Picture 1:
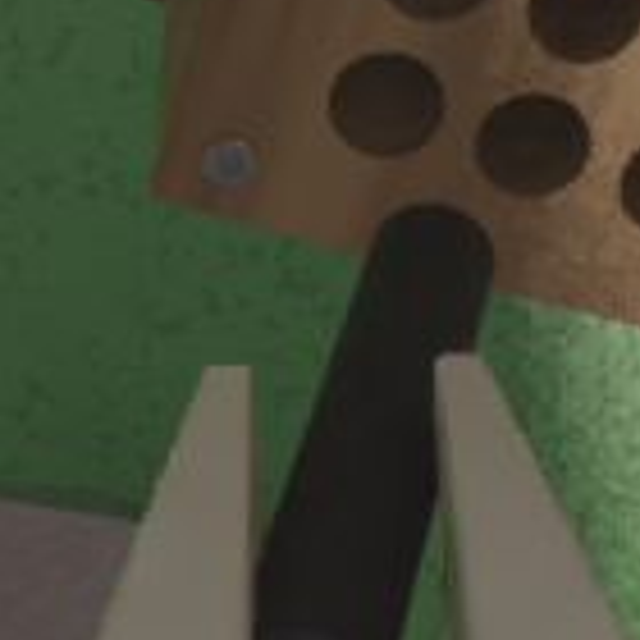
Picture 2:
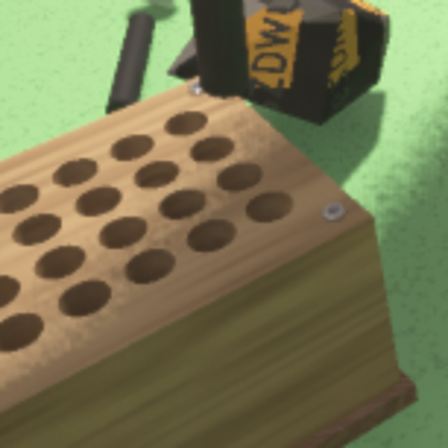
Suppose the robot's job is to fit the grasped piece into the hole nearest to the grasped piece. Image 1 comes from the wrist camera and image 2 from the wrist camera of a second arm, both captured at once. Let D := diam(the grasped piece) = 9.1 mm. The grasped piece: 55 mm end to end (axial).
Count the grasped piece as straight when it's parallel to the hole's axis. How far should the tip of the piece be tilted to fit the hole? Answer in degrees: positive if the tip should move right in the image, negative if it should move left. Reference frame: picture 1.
-11°

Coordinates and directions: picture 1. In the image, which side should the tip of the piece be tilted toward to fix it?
Left

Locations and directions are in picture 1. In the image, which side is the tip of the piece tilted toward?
Right

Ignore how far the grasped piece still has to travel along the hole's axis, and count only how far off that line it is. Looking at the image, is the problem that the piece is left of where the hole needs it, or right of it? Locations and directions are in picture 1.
It's right of it.

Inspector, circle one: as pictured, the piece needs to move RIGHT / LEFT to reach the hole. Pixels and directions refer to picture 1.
Left

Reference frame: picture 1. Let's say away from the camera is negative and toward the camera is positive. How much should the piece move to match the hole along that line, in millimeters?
-1 mm

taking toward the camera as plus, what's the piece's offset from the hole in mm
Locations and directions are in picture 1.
+1 mm

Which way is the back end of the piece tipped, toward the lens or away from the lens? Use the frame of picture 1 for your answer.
Toward the lens

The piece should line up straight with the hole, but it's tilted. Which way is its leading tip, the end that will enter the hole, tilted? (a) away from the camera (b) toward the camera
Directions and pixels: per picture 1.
a
